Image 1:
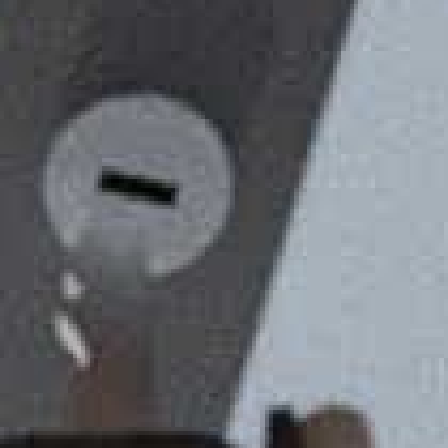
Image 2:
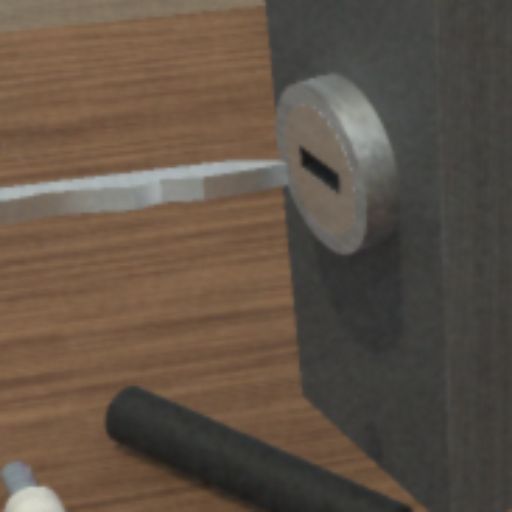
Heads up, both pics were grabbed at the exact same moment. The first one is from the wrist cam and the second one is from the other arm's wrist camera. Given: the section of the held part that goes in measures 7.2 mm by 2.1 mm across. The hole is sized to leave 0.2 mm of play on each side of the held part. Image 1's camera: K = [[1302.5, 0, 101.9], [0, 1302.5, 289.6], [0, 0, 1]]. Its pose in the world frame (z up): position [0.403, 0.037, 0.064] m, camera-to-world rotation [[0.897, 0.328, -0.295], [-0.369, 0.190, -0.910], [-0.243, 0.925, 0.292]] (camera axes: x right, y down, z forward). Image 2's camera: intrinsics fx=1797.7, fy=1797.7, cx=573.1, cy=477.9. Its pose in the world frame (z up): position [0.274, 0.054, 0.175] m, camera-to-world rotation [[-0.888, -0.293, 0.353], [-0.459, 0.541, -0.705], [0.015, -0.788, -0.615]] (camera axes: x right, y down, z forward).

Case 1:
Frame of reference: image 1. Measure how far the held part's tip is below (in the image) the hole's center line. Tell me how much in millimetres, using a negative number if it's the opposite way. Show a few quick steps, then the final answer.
Tip at [104, 226], hole at [138, 188]
Gap along the axis ≈ 5.7 mm
Pushed straight in, it lands at [100, 210]
Its miss has a component of 21.5 px down in the image
Scale that way ≈ 10.53 px/mm
Offset = 21.5 / 10.53 = 2.0 mm
=> 2.0
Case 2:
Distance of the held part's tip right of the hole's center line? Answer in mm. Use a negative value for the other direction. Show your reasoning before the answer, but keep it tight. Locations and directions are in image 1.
Tip at [104, 226], hole at [138, 188]
Gap along the axis ≈ 5.7 mm
Pushed straight in, it lands at [100, 210]
Its miss has a component of 37.5 px left
Scale that way ≈ 10.81 px/mm
Offset = 37.5 / 10.81 = 3.5 mm
=> -3.5
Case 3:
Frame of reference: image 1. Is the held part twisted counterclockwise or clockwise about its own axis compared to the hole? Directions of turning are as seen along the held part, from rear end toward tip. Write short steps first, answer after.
Across its tip, its midline runs from [92, 226] to [116, 226]
Matched to the hole, that would run from [92, 223] to [116, 229]
So it's rolled about 16° counterclockwise
=> counterclockwise
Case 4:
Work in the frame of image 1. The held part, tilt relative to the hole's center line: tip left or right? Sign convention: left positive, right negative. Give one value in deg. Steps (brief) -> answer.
Tip at [104, 226]
30 mm back along its center line: [104, 419]
If it were straight, that would be at [128, 347]
The difference has a component of 23.9 px left
At about 14.84 px/mm, that's 23.9 / 14.84 = 1.6 mm
Its rear end leans asin(1.6 / 30) = 3° that way, so its tip points right
=> -3
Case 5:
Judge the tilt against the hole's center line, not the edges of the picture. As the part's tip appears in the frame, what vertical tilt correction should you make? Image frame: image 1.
Tip tilted down
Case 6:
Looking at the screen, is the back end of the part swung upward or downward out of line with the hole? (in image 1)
downward
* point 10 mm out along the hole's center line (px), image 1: [147, 216]
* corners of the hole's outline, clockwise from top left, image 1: [102, 166], [181, 185], [174, 209], [95, 191]
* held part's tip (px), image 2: [281, 172]
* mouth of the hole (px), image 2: [320, 170]
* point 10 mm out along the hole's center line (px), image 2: [229, 199]
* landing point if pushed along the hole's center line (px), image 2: [333, 155]
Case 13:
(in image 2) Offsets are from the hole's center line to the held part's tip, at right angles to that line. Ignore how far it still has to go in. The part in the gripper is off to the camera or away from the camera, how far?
To the camera, 3.9 mm.
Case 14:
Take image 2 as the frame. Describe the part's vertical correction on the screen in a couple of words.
Move it down
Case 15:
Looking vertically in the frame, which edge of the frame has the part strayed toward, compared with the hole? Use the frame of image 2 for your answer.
The top edge
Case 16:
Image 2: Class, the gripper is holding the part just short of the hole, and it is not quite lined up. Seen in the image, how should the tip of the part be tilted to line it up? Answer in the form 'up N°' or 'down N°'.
up 9°
